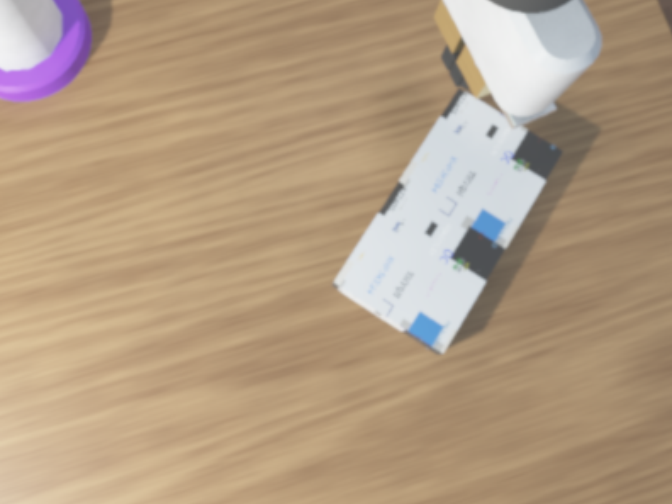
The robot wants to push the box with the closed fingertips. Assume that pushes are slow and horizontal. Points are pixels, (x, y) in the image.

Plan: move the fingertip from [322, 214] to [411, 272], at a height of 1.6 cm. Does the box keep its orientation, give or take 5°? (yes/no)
no
